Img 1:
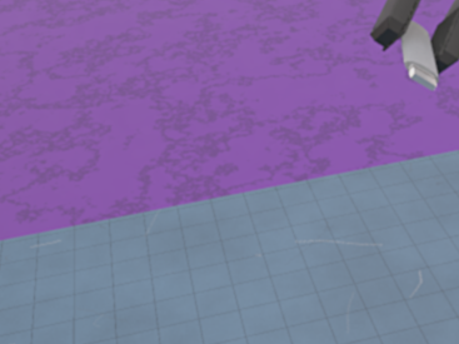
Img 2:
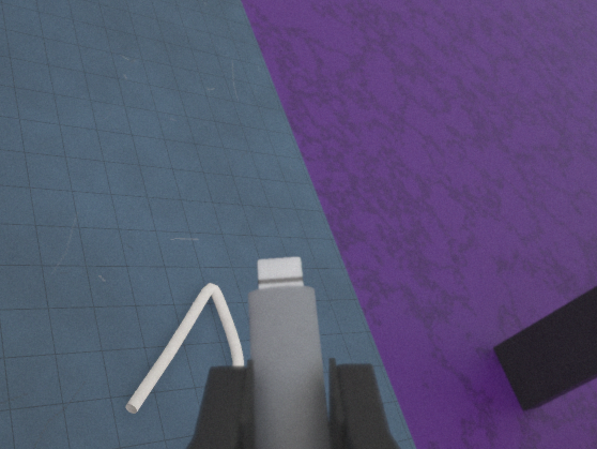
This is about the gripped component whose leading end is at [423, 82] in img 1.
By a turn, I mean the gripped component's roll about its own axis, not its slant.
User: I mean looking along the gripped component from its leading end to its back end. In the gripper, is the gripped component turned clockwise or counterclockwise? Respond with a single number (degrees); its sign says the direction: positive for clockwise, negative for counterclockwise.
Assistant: 0.0
